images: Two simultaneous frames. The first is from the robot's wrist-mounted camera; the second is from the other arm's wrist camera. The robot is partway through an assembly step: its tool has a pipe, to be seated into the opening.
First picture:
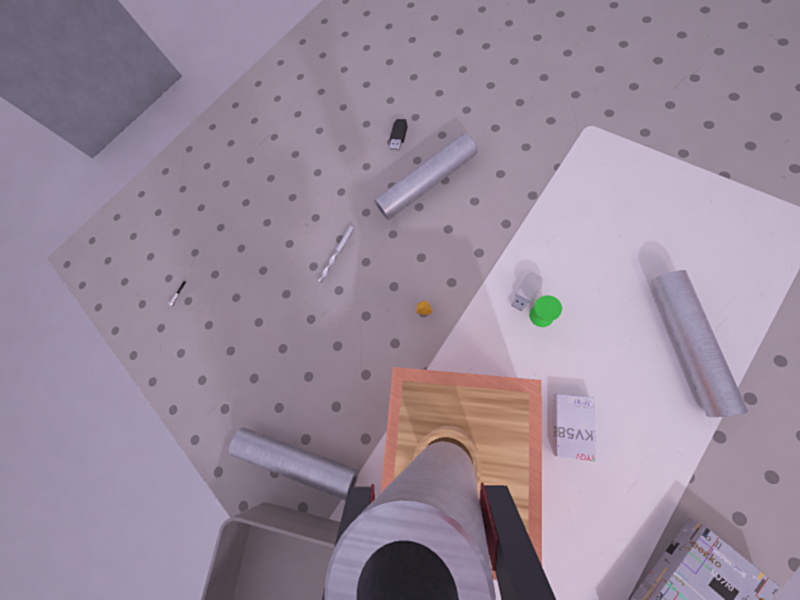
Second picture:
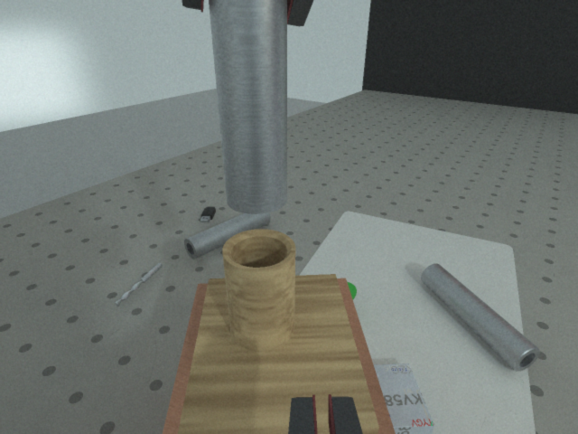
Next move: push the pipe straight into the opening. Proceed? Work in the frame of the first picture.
Yes. It's lined up and straight, so guide it straight in.
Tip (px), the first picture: x=444, y=473
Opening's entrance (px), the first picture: x=446, y=465
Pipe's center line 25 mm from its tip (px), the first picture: x=441, y=483
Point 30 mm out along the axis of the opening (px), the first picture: x=443, y=474
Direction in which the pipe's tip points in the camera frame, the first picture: [0.17, 0.28, 0.94]
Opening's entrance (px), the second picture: x=259, y=247
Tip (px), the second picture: x=257, y=199
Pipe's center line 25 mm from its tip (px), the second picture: x=254, y=146
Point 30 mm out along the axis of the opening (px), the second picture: x=256, y=192
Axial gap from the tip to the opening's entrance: 26.3 mm
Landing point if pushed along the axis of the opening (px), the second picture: x=259, y=247
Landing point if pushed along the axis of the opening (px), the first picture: x=446, y=465
